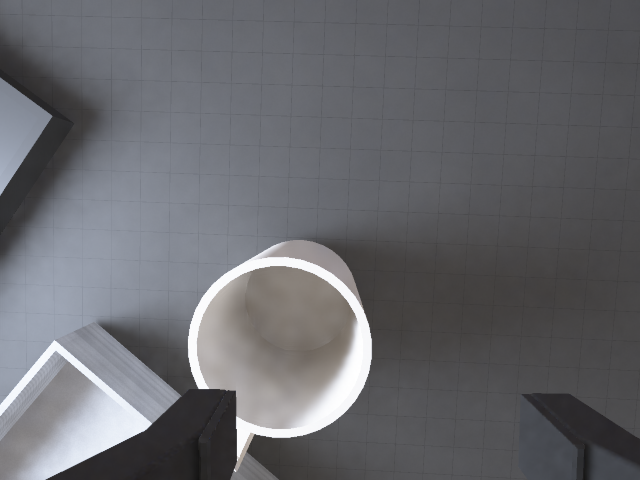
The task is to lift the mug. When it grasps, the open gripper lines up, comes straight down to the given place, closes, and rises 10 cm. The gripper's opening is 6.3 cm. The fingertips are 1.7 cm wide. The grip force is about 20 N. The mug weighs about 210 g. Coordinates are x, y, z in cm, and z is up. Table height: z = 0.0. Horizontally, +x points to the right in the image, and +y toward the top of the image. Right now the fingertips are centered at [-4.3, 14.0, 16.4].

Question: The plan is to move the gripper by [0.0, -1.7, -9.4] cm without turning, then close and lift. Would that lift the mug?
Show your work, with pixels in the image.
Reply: Open fingertips: [284, 354] and [422, 356]
Their height above the table: 7.0 cm
Way in: clear.
The fingers overlap it by 2.5 cm from their tips.
Width at the pads: 0.9 cm
Once gripped, the pads press on it head-on.
Weight: about 210 g
Center of mass: [287, 325], 3.6 cm horizontally from the middle of where it's gripped
The pads can hold that.
Answer: Yes

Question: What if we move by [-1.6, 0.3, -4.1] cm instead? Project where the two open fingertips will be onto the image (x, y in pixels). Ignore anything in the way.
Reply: [218, 349] and [411, 351]

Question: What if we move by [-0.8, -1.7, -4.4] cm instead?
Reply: [245, 404] and [433, 407]

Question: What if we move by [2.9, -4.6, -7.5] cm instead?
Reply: [350, 439] and [503, 441]

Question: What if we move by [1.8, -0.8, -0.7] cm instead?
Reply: [316, 445] and [579, 449]
